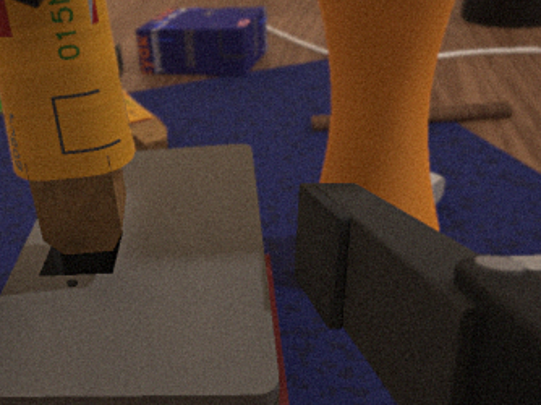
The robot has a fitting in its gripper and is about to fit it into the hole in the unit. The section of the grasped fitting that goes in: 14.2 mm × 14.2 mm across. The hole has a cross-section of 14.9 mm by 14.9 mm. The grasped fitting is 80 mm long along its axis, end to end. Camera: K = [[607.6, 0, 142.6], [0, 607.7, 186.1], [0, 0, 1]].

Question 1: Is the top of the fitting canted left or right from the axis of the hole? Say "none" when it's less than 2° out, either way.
none
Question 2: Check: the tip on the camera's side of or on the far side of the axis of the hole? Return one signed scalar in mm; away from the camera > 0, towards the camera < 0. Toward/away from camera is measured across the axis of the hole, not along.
-5.8
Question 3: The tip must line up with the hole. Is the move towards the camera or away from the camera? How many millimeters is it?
5.8 mm away
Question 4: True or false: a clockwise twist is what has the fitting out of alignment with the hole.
False
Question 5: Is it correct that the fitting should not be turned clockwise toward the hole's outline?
No
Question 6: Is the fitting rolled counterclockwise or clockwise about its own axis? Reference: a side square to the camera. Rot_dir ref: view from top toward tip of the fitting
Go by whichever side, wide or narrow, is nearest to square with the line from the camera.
clockwise
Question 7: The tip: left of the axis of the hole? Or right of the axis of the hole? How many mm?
2.2 mm right
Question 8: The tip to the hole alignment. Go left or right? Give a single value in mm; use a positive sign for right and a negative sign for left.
-2.2
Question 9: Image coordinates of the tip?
[91, 239]
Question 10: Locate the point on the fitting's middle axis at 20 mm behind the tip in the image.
[72, 144]
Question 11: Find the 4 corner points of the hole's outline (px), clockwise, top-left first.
[55, 234], [123, 231], [112, 273], [38, 276]
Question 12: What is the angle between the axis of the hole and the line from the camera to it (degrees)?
57
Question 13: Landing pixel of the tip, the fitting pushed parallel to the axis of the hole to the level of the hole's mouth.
[96, 266]
